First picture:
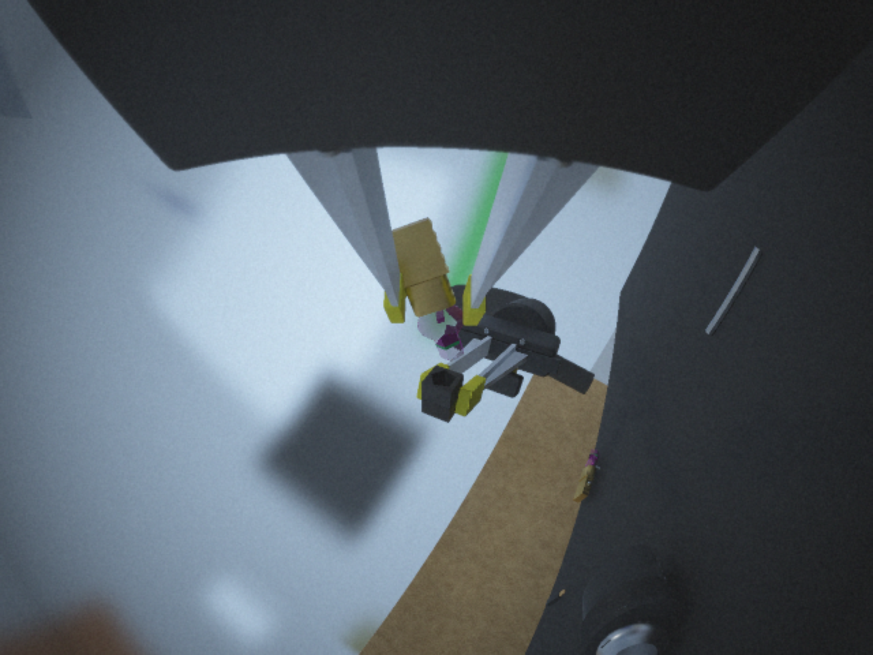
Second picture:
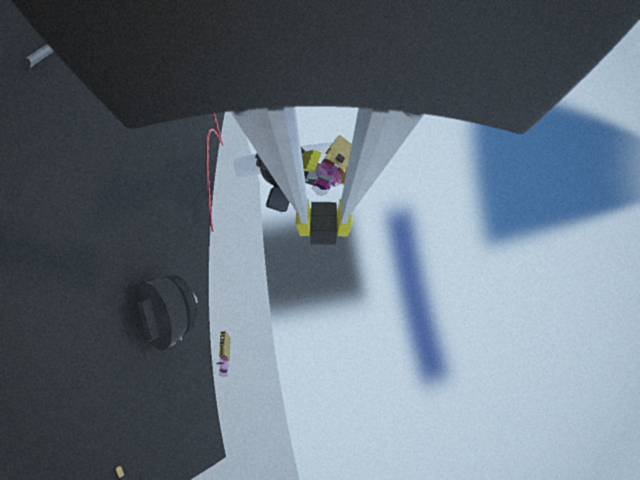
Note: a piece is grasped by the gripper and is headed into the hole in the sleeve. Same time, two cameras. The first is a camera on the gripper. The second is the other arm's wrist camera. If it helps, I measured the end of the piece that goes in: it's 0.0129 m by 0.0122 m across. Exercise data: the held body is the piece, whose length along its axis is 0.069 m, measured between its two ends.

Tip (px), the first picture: [453, 353]
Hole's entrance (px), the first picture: [443, 378]
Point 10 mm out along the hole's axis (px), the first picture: [443, 363]
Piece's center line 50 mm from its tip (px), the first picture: [419, 265]
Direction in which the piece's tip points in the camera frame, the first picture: [0.32, 0.83, 0.46]
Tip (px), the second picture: [319, 189]
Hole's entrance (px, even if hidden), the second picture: [323, 209]
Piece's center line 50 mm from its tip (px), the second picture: [341, 155]
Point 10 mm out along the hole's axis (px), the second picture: [323, 198]
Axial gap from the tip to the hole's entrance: 16 mm
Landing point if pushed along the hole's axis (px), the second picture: [318, 206]
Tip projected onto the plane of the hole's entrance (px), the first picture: [451, 376]
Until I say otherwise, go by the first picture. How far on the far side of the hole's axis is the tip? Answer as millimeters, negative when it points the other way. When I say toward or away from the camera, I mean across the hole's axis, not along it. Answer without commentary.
+2
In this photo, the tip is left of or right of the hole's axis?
Right
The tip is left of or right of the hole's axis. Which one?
Right
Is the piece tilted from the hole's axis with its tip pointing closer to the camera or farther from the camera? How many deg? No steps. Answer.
Closer, 4 degrees
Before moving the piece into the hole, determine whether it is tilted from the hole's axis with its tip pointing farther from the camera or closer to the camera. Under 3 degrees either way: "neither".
Closer
